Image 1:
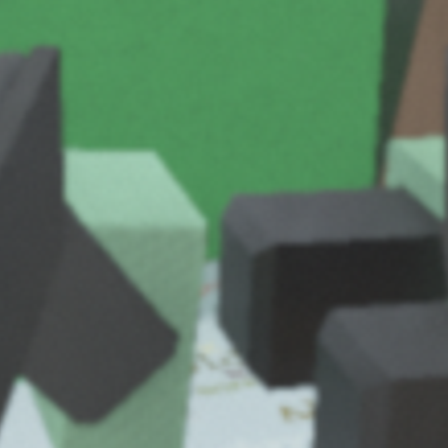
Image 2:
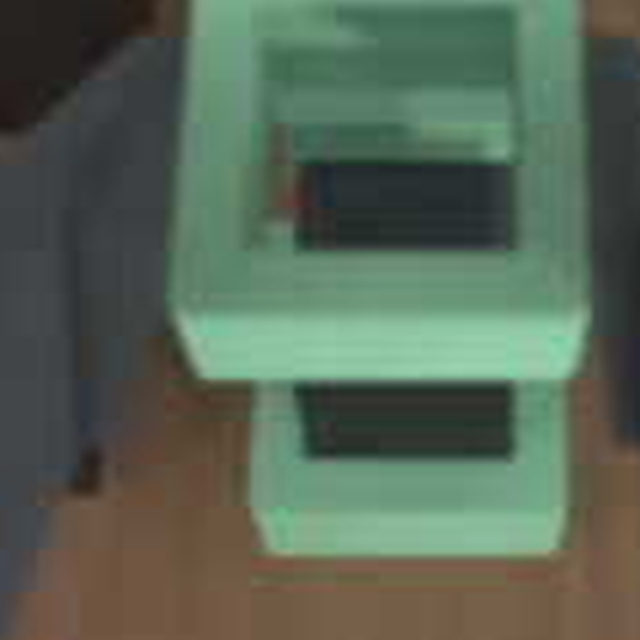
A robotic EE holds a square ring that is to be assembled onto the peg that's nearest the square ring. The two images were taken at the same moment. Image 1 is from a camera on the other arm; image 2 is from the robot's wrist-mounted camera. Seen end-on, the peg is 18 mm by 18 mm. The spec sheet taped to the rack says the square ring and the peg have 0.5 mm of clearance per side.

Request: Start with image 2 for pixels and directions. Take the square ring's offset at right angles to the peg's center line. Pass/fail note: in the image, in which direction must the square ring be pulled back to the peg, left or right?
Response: Right

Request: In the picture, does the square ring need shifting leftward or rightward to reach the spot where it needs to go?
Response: It needs shifting rightward.

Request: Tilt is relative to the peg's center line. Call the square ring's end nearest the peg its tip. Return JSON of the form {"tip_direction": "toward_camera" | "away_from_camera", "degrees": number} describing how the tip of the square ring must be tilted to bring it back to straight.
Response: {"tip_direction": "toward_camera", "degrees": 4}

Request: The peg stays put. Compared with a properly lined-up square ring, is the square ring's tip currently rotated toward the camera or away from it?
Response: The tip is rotated 4° away from the camera.

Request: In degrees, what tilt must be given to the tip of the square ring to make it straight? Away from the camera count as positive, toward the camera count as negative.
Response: -4°
